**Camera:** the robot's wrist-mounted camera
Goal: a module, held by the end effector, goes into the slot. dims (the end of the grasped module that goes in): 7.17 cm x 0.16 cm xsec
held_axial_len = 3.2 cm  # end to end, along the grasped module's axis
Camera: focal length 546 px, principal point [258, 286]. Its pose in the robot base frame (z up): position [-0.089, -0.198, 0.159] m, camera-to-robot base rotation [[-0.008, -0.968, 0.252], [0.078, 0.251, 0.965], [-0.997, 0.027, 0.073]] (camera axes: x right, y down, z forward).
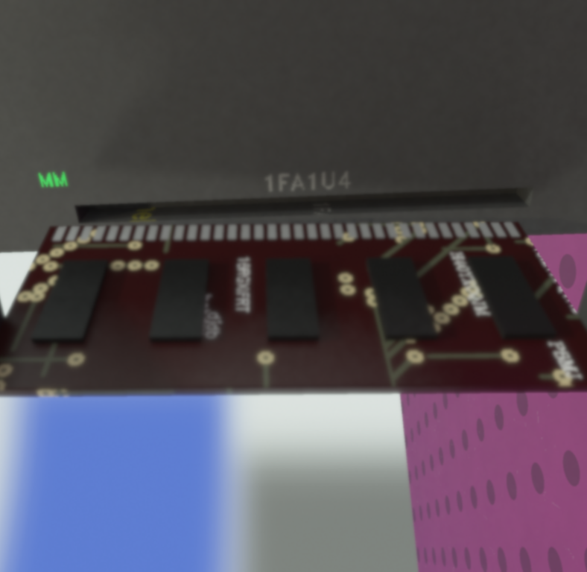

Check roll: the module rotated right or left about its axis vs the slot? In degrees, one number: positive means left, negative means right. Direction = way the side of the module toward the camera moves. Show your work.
Across its leading end, its midline runs from [61, 229] to [506, 225]
Matched to the slot, that would run from [64, 239] to [510, 214]
So it's rolled about 3° right
Final answer: -3
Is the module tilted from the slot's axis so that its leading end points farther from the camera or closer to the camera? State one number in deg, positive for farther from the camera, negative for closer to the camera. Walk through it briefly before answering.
If it were straight, the module would be seen about 25° from end-on
It's seen about 35° from end-on
Its back end leans 35 - 25 = 10° farther from the camera, so its leading end points closer to the camera
Final answer: -10
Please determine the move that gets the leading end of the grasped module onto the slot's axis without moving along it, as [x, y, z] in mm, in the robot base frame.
[0.8, -0.8, -2.2]
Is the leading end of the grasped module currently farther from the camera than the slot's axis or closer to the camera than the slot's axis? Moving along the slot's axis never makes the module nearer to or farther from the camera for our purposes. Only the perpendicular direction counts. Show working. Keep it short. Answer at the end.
Leading end at [283, 227], slot at [297, 206]
Gap along the axis ≈ 5.6 mm
Pushed straight in, it lands at [284, 213]
Its miss has a component of 6.9 px farther from the camera
Scale that way ≈ 5.73 px/mm
Offset = 6.9 / 5.73 = 1.2 mm
Final answer: Farther
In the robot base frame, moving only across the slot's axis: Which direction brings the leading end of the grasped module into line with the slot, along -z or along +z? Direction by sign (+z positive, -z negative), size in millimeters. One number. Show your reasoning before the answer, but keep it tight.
Move right ≈ 2.1 mm, along [-0.02, 0.02, -1.00]
Move farther from the camera ≈ -1.2 mm, along [-0.70, 0.71, 0.03]
z: 2.1 × -1.0 + -1.2 × 0.03 = -2.1 mm
Final answer: -2.1
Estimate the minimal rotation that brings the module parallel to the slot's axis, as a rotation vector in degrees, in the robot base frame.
[-2, 2, 10]
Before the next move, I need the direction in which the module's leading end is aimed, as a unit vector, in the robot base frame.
[0.83, 0.56, 0.04]
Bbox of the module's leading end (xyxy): [59, 221, 508, 233]
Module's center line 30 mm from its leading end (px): [294, 380]
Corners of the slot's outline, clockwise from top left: [74, 205], [533, 187], [529, 207], [78, 223]
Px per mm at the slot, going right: 6.2
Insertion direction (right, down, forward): [0.05, -0.51, 0.86]
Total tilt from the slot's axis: 11°
